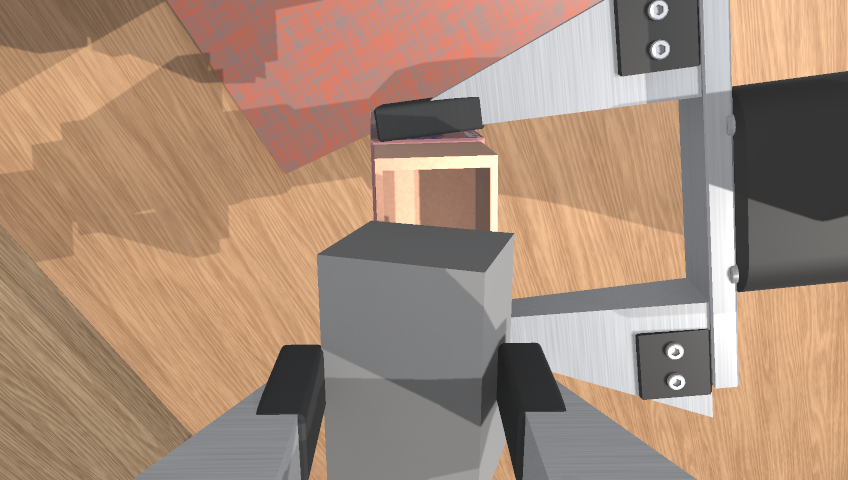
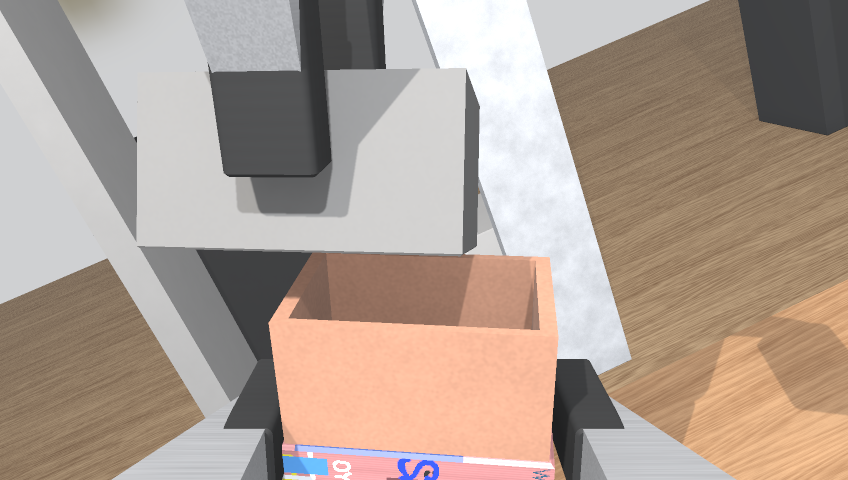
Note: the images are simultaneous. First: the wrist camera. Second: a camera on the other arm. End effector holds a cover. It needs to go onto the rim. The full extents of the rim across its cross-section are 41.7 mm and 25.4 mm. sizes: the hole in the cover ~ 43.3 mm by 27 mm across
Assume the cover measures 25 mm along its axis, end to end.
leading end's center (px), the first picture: (439, 332)
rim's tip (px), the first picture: (438, 254)
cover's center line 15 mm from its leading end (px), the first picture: (416, 363)
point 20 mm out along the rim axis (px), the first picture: (448, 285)
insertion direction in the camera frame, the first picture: [-0.07, -0.26, 0.96]
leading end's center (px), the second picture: (325, 247)
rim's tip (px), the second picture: (420, 287)
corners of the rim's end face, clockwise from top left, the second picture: (314, 249), (549, 257), (558, 336), (268, 322)
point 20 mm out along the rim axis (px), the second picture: (418, 167)
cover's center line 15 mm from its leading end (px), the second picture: (326, 153)
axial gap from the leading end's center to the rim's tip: 0.0062 m
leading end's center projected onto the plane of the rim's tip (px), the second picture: (328, 282)
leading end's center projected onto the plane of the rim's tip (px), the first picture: (437, 321)
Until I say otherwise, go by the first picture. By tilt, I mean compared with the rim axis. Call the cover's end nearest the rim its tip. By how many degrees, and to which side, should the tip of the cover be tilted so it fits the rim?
22° to the left
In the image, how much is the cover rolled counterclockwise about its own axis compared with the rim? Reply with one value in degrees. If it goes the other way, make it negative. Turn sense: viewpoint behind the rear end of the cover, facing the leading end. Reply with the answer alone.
-1
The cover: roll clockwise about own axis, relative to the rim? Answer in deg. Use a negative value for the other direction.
1
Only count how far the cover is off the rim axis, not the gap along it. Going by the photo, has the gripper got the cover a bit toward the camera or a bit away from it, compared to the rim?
A bit away from the camera, 14.7 mm.
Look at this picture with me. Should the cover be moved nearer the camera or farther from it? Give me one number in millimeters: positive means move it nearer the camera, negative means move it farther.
+14.7 mm
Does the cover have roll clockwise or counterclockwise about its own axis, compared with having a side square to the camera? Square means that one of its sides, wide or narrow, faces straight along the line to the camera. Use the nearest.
counterclockwise
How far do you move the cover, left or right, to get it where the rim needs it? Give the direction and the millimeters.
4.1 mm right
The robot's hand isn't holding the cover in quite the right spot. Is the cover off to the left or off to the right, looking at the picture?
It's off to the left.
